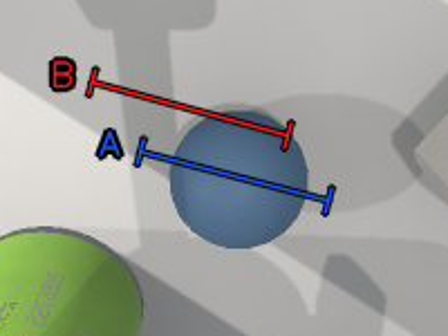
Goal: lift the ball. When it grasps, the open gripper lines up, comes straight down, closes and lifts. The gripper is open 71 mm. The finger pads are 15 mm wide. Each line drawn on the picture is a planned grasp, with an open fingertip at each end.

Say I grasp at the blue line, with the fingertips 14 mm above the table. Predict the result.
It's held firmly, and lifts cleanly.
